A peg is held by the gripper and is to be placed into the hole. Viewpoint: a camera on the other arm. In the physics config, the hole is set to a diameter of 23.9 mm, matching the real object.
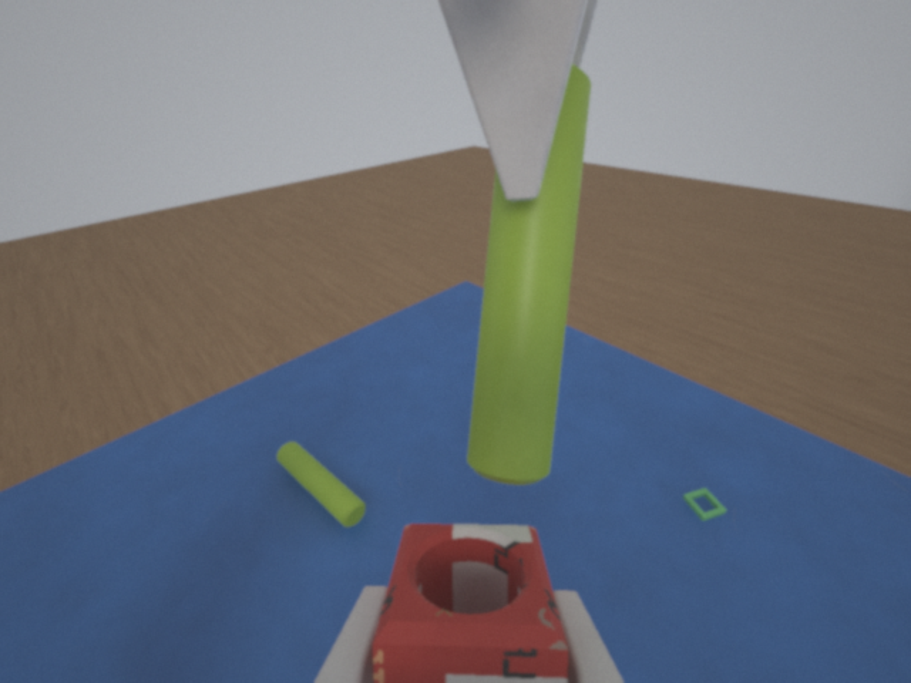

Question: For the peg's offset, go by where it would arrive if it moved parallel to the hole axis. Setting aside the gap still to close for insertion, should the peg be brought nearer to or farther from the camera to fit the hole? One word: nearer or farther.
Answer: nearer

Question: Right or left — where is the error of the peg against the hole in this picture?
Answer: Right

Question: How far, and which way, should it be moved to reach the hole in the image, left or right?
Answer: 9 mm left

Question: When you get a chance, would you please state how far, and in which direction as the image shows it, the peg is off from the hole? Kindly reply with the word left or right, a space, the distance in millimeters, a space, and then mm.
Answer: right 9 mm

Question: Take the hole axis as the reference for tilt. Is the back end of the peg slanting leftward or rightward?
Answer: It slants rightward.

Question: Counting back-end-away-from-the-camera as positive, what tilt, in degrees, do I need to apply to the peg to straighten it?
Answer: -7 degrees

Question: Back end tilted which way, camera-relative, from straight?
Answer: Away from the camera.

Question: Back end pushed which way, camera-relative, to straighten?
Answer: Toward the camera.
